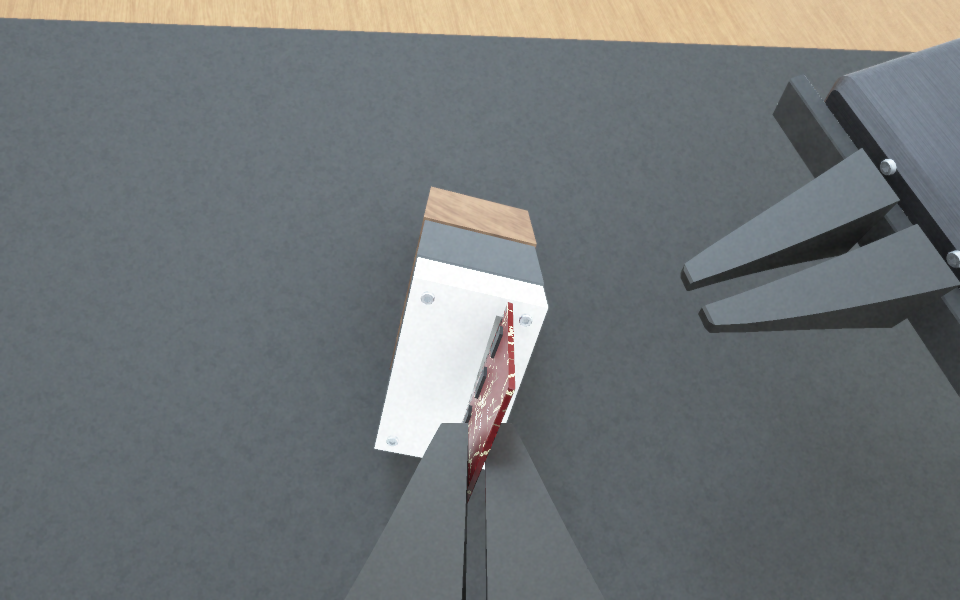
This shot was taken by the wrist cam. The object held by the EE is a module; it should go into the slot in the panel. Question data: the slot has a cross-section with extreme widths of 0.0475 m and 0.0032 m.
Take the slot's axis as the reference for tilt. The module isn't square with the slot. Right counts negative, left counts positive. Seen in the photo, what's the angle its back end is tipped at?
3°

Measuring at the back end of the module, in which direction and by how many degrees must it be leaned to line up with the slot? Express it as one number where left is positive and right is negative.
-3°

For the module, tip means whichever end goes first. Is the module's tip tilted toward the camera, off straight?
No.

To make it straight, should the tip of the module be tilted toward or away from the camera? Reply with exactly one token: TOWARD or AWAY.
TOWARD

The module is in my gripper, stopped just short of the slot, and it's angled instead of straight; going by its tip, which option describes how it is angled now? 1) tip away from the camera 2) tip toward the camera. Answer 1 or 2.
1

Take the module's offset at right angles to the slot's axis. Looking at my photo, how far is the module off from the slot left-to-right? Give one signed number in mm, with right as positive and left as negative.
+1.5 mm

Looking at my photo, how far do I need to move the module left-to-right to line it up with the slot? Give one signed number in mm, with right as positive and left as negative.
-1.5 mm

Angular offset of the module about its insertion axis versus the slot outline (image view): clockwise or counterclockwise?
clockwise

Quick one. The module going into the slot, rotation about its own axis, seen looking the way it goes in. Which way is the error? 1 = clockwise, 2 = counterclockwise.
1

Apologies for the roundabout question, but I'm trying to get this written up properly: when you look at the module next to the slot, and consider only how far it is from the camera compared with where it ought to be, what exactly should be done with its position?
Move it farther from the camera

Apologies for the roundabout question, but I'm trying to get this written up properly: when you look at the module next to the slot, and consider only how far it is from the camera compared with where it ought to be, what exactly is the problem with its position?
It's too close to the camera

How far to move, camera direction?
6.4 mm away from the camera.

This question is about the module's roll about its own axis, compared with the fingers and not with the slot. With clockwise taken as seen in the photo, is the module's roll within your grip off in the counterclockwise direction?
No

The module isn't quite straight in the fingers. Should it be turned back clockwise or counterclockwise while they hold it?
It should be turned back counterclockwise, 19 degrees.
